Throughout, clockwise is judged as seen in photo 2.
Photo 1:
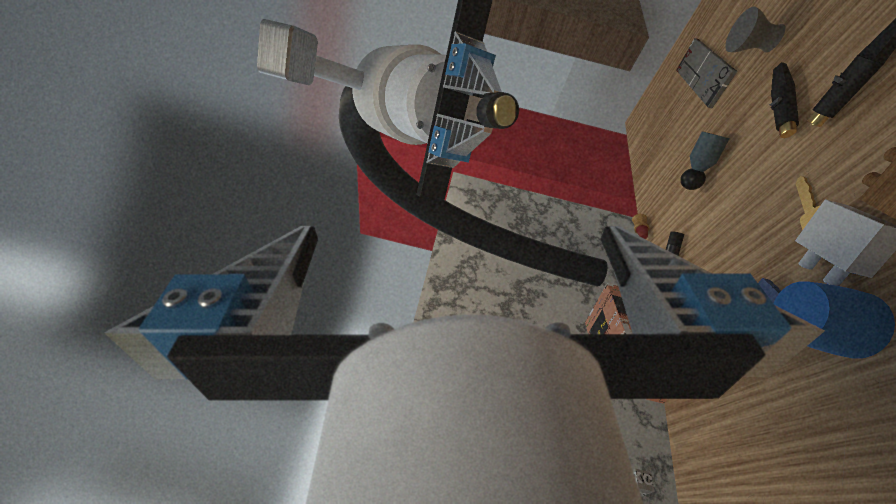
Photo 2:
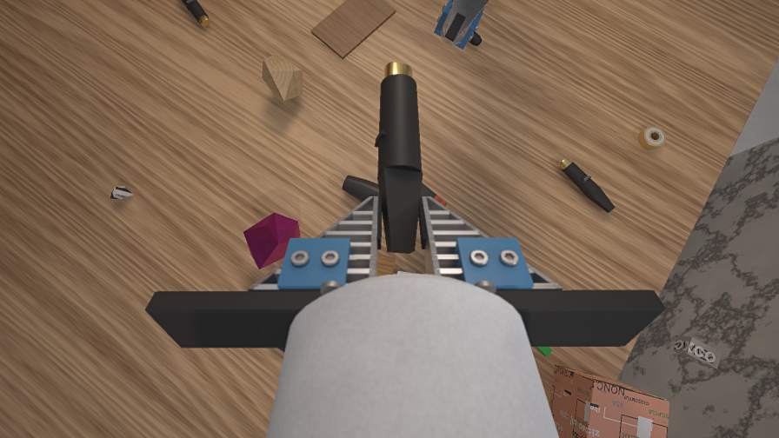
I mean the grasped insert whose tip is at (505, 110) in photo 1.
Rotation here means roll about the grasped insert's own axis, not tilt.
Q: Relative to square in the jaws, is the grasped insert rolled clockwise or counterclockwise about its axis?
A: clockwise
